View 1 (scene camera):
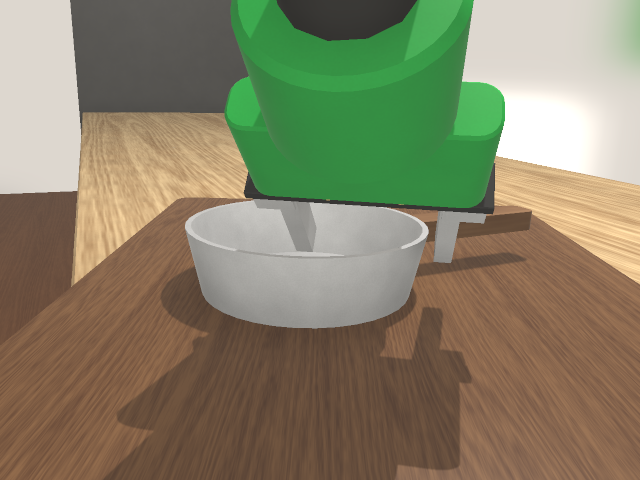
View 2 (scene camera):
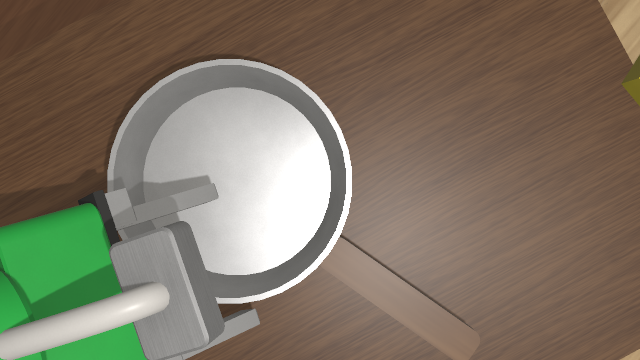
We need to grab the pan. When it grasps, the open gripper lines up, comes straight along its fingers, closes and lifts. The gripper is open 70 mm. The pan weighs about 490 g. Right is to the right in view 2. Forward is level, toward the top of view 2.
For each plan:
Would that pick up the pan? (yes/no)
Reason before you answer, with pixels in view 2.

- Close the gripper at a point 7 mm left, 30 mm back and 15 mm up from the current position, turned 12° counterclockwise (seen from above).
Open fingertips: (187, 257) and (246, 359)
Their height above the table: 50 mm
Way in: clear.
Between the pads: nothing. They close 3 mm short of it.
Answer: no
